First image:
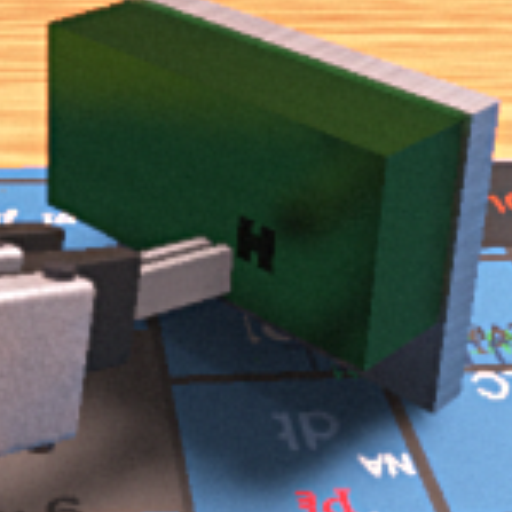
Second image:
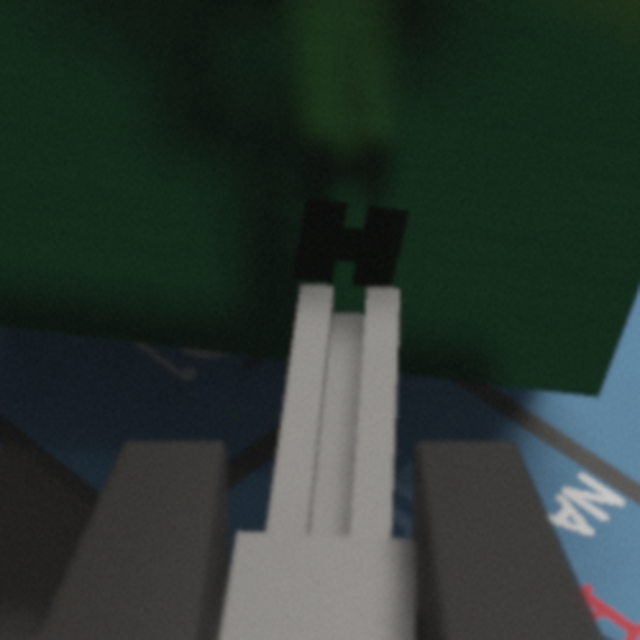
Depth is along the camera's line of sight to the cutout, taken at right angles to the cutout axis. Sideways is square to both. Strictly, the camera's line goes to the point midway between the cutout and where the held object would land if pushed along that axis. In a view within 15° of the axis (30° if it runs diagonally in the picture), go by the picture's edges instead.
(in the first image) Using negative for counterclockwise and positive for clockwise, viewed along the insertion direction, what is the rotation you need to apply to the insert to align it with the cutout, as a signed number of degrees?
+9°

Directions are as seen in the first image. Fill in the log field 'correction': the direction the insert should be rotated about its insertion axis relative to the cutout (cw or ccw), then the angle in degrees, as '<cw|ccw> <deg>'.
cw 9

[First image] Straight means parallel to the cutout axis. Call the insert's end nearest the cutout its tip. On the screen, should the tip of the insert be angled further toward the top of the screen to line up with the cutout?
Yes

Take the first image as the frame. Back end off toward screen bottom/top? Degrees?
Toward screen top, 8°
